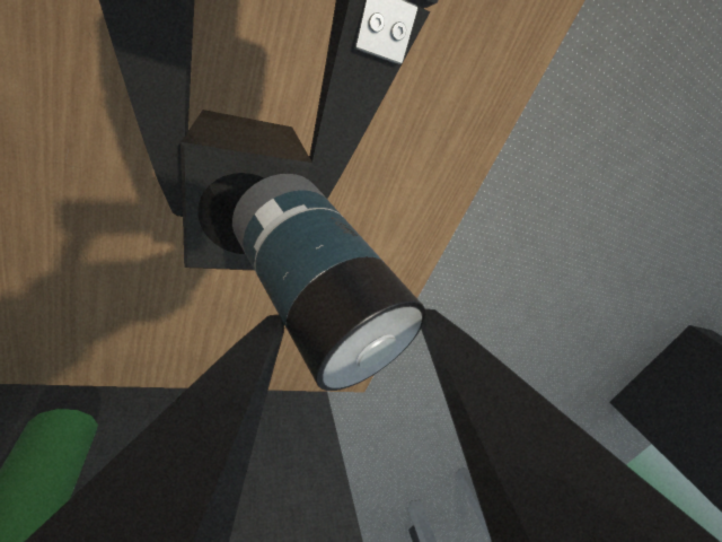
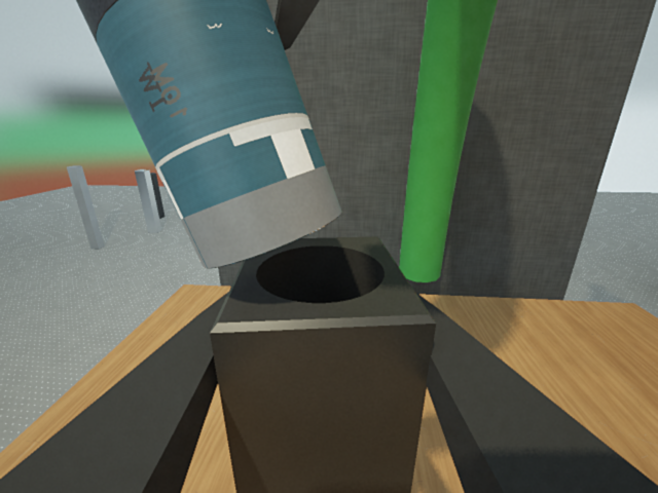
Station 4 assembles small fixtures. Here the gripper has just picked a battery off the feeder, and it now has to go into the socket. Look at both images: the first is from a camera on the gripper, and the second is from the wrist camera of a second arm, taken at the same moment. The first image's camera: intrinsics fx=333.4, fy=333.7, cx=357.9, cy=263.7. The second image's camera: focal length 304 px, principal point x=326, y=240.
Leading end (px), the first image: x=279, y=215
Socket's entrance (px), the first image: x=246, y=216
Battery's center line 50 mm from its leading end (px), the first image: x=352, y=317
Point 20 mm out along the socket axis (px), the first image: x=246, y=241
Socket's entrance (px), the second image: x=320, y=268
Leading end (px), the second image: x=274, y=237
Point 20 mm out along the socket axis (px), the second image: x=319, y=194
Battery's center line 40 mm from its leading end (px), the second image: x=199, y=55
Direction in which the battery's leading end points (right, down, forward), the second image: [0.34, 0.92, 0.21]
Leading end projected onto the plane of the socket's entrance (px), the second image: x=277, y=282
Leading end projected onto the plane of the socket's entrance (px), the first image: x=276, y=203
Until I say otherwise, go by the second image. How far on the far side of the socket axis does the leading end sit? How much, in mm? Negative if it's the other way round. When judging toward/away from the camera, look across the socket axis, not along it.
-6
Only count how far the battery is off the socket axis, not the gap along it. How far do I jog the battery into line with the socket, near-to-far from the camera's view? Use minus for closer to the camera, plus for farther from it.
+6 mm
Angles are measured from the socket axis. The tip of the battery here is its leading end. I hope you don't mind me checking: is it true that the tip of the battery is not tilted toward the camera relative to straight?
No
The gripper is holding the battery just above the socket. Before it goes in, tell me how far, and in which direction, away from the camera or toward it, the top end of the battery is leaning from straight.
10 degrees, away from the camera
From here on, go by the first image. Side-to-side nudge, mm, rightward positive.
-12 mm
